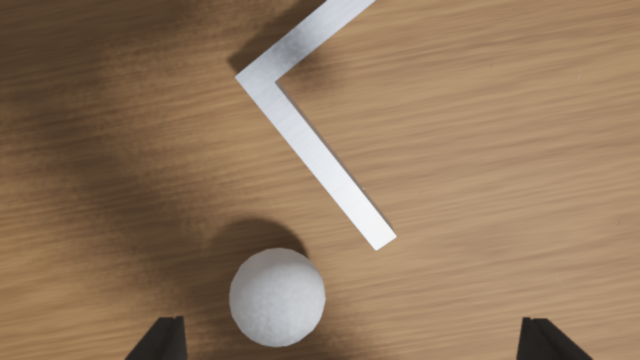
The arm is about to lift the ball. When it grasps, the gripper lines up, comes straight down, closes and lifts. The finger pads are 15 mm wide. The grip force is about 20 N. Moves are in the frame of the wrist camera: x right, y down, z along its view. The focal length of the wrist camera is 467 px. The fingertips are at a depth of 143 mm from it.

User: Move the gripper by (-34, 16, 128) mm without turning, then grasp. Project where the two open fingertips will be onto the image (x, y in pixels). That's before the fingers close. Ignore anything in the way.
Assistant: (189, 290) and (365, 290)

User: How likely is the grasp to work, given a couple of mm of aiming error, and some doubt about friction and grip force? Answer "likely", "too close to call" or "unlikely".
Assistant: likely

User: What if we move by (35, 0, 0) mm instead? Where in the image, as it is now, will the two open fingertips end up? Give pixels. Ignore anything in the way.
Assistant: (300, 336) and (632, 337)

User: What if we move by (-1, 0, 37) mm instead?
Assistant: (211, 304) and (475, 305)
